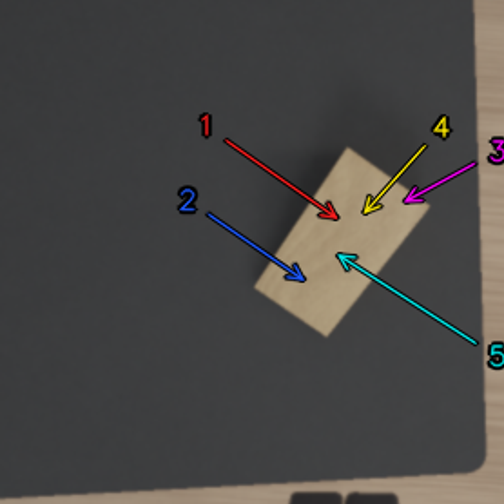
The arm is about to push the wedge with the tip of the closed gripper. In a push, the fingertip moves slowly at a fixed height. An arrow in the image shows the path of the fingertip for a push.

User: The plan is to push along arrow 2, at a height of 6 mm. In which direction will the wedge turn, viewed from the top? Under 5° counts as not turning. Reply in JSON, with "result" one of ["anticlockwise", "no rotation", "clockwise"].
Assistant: {"result": "anticlockwise"}
